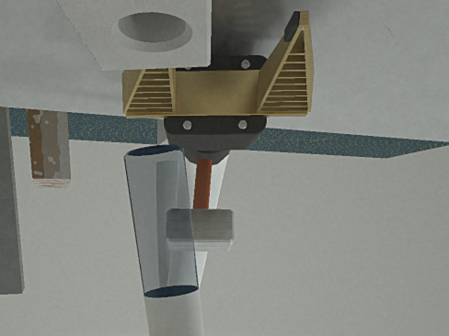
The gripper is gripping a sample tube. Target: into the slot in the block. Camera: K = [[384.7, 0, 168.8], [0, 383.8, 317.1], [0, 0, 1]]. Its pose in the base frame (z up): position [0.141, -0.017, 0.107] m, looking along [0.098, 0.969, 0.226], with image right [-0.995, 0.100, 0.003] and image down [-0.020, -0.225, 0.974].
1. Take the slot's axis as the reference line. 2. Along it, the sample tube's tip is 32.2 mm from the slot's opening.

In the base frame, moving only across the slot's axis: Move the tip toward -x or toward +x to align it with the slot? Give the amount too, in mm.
0.0 mm

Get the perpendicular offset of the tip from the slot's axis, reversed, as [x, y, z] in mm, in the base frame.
[0.0, 0.0, 0.0]

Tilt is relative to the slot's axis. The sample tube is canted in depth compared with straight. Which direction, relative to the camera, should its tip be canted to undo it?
Away from the camera

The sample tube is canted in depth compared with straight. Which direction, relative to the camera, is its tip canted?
Toward the camera

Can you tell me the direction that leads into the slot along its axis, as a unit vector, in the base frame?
[0.00, 0.00, -1.00]

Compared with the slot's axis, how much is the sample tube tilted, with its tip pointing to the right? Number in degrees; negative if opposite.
-7.1

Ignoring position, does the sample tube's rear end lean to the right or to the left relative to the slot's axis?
Right

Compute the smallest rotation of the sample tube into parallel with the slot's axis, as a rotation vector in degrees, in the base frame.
[3, 7, 0]
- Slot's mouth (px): x=152, y=34
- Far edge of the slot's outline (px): x=152, y=49
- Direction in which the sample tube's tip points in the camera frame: [-0.12, -0.96, -0.26]
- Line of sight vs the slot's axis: 66.6 degrees
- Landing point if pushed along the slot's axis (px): x=152, y=34
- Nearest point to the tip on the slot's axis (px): x=153, y=150
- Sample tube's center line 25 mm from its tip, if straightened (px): x=154, y=231
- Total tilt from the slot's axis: 7.3 degrees
